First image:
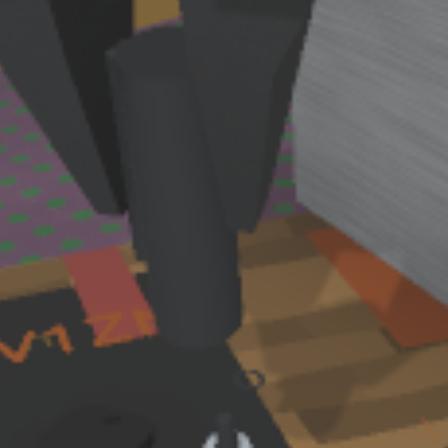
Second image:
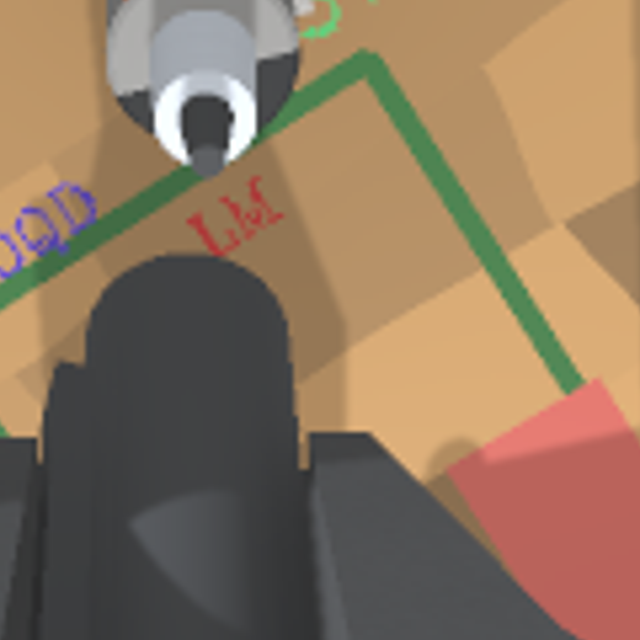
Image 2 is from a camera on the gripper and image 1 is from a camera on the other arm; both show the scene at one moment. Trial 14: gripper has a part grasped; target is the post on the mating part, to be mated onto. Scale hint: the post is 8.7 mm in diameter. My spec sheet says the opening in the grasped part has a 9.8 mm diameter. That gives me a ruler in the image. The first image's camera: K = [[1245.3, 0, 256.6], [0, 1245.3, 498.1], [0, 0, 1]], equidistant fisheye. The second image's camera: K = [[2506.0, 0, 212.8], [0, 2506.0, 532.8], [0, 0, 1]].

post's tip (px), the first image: (224, 417)
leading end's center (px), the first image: (199, 318)
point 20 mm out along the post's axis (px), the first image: (216, 333)
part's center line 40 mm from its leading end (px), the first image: (174, 100)
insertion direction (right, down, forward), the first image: [0.05, 0.61, 0.79]
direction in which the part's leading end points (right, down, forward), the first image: [0.05, 0.61, 0.79]
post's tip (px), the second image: (207, 161)
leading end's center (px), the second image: (187, 342)
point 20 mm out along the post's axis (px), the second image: (213, 286)
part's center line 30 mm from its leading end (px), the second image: (194, 598)
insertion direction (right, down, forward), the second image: [-0.02, -0.55, 0.84]
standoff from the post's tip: 24.5 mm
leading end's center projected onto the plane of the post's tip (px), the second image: (183, 183)
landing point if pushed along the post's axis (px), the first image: (211, 423)
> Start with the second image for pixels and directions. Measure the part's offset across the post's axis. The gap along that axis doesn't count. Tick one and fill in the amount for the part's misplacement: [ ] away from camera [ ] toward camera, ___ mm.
Away from camera, 1.7 mm
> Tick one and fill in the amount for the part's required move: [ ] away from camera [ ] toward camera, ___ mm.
Toward camera, 1.7 mm
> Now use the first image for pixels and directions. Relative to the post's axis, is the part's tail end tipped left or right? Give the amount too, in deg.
0 degrees
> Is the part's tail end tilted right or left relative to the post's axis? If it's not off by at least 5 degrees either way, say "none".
none
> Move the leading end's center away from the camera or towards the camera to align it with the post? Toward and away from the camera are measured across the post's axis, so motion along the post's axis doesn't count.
away
